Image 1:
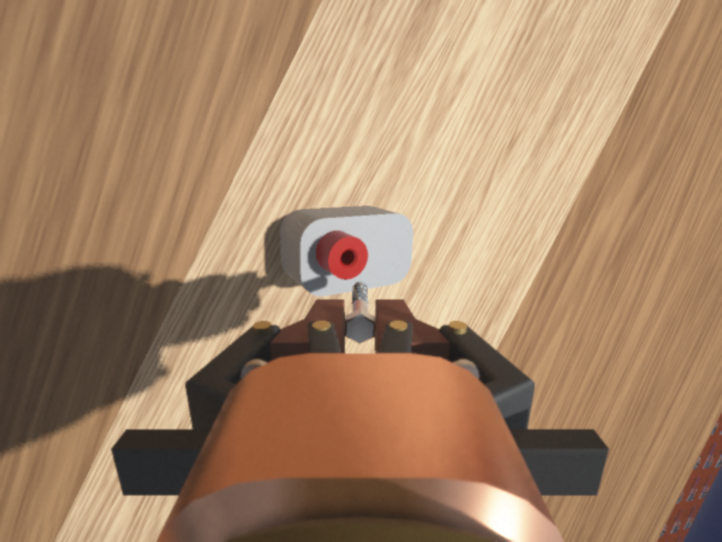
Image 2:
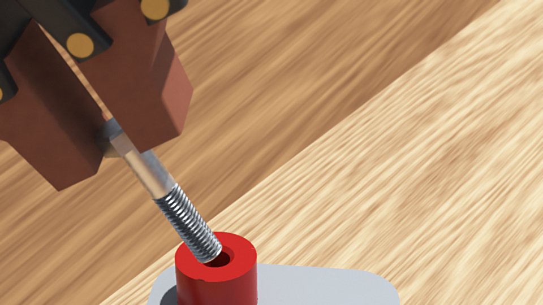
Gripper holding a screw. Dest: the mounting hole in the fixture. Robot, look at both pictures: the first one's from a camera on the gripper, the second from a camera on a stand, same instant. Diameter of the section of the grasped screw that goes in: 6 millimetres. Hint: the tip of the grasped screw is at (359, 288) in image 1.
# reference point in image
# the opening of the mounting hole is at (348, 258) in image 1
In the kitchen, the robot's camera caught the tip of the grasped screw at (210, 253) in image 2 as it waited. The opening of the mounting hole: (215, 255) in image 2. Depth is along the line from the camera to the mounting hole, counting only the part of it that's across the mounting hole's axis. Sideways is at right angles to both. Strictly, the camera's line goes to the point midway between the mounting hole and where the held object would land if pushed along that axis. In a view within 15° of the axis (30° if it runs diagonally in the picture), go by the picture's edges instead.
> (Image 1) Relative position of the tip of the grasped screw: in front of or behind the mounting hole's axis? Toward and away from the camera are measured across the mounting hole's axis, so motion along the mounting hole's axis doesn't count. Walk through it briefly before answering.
Image 1: tip at (359, 288), mounting hole at (348, 258)
Image 2: tip at (210, 253), mounting hole at (215, 255)
Let g be the gap along the axis, d the offset away from image 1's camera, and s the offset downward in image 1
s ≈ 7.9 mm
In image 1 it looks 9.3 mm out along the axis: 0.53 g + 0.85 d - 0.04 s = 9.3
In image 2 it looks 0.5 mm out along the axis: 0.79 g - 0.42 d - 0.44 s = 0.5
Solving: g = 8.3 mm, d = 6.1 mm
=> behind
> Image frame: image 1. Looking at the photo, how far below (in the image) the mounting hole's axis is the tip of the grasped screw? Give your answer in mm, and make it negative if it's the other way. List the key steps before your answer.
Tip at (359, 288), mounting hole at (348, 258)
Gap along the axis ≈ 8.3 mm
Pushed straight in, it lands at (350, 281)
Its miss has a component of 19.6 px toward the bottom of the picture
Scale that way ≈ 2.47 px/mm
Offset = 19.6 / 2.47 = 7.9 mm
=> 7.9
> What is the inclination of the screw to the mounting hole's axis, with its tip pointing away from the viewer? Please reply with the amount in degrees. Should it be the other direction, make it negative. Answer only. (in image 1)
24
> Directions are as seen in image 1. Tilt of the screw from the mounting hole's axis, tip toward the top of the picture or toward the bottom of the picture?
up
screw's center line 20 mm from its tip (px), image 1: (359, 309)
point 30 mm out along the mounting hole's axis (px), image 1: (390, 280)
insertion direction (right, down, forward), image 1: [-0.49, -0.28, 0.83]
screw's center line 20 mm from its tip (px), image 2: (157, 181)
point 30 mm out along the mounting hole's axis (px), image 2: (210, 137)
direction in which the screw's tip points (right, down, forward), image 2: [0.49, 0.75, 0.44]
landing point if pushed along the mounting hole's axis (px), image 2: (211, 285)
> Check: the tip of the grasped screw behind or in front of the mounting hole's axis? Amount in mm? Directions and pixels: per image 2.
10.0 mm in front
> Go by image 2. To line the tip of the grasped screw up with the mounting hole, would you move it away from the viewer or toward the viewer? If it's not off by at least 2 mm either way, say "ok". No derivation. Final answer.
away
